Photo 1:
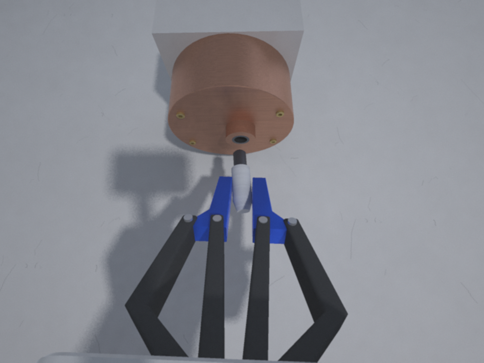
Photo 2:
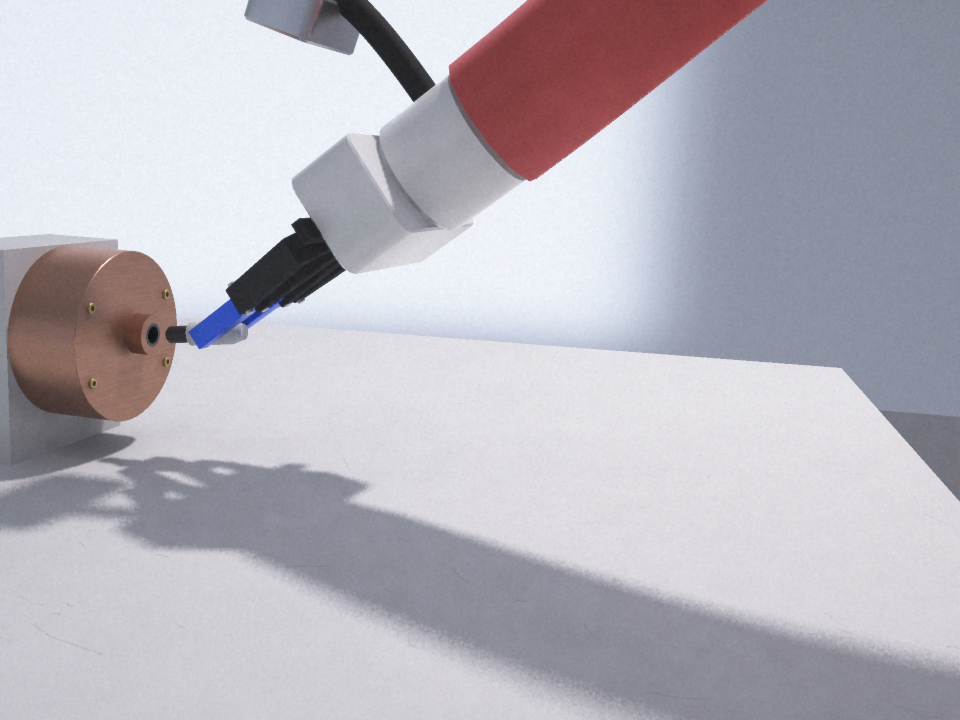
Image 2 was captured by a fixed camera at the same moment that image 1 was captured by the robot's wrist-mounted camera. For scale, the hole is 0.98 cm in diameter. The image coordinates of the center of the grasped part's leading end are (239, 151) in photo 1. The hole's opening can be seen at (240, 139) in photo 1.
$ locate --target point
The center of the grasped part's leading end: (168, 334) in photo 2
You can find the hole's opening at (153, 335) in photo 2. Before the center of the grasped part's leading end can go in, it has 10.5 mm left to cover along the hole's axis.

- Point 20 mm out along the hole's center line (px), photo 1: (241, 164)
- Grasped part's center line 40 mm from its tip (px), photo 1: (242, 203)
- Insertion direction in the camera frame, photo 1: [-0.01, -0.95, 0.31]
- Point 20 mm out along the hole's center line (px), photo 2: (185, 338)
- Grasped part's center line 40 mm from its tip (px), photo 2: (235, 332)
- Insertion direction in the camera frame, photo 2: [-0.96, -0.10, 0.27]
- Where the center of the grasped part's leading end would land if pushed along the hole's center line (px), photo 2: (151, 333)
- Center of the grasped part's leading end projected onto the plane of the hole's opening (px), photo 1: (239, 139)
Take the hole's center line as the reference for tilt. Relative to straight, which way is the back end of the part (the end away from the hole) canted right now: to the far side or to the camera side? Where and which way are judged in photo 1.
Camera side
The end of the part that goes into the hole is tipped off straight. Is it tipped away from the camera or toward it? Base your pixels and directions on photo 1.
away
